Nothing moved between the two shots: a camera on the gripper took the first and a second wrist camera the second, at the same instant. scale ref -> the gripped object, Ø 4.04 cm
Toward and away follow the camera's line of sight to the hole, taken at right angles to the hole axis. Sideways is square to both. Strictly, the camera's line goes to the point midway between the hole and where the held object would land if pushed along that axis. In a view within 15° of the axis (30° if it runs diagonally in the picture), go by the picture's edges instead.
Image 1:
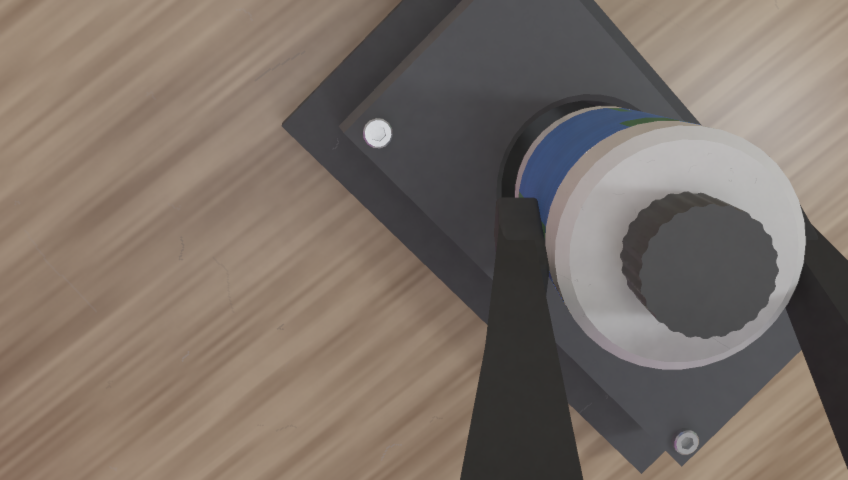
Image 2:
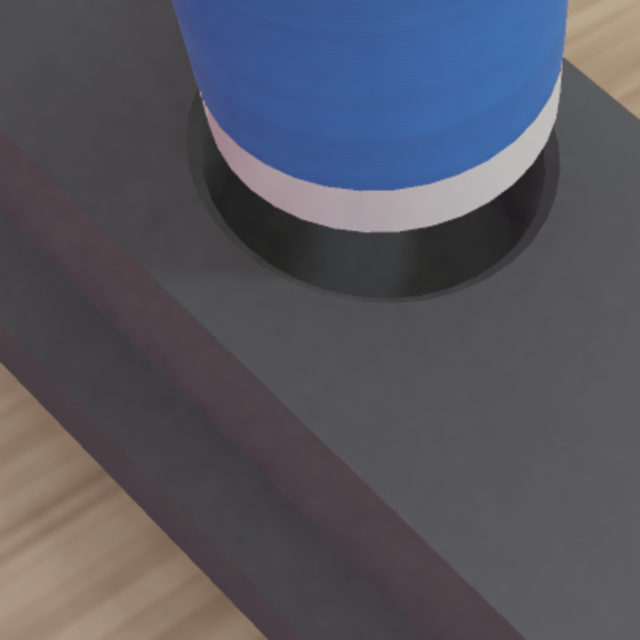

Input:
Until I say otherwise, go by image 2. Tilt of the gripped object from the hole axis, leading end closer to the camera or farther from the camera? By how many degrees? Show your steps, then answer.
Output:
Leading end at (384, 95)
10 mm back along its center line: (378, 36)
If it were straight, that would be at (392, 35)
The difference has a component of 1.7 px closer to the camera
At about 6.96 px/mm, that's 1.7 / 6.96 = 0.2 mm
Its tail end leans asin(0.2 / 10) = 1° that way, so its leading end points farther from the camera
Answer: farther, 1°
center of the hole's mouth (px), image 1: (586, 188)
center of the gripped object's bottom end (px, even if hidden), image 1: (600, 192)
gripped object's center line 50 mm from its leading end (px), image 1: (658, 235)
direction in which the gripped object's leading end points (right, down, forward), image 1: [0.00, -0.21, 0.98]
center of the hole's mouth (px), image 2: (377, 142)
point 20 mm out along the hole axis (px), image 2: (392, 27)
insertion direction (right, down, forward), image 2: [-0.15, 0.46, 0.87]
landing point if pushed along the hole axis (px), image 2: (378, 142)
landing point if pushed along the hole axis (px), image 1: (587, 187)
